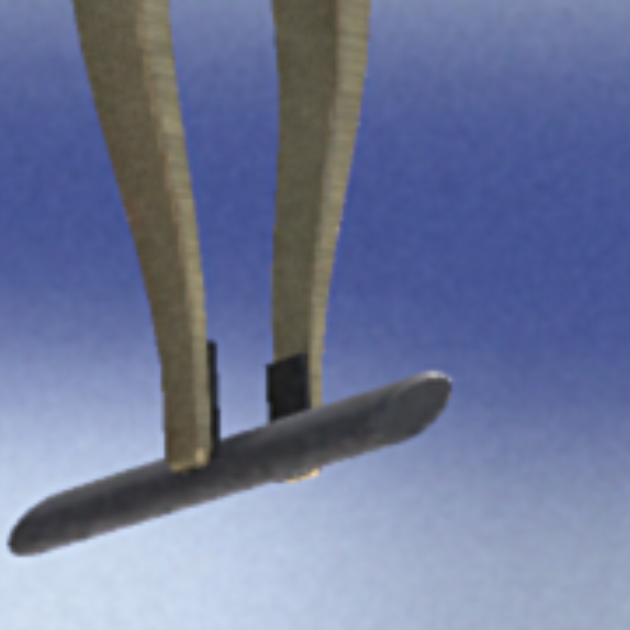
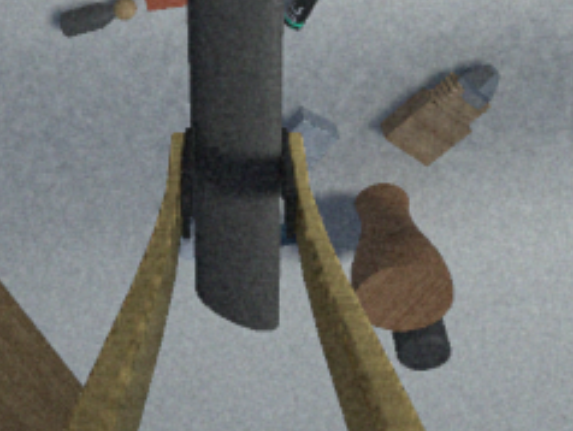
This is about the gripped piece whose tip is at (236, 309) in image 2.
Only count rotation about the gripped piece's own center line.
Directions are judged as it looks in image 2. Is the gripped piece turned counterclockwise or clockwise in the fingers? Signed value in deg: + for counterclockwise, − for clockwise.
-31

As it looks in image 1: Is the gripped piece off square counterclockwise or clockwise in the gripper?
Counterclockwise

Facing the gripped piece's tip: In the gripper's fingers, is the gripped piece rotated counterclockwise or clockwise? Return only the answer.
Counterclockwise

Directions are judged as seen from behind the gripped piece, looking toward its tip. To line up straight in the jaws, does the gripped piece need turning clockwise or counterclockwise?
Counterclockwise
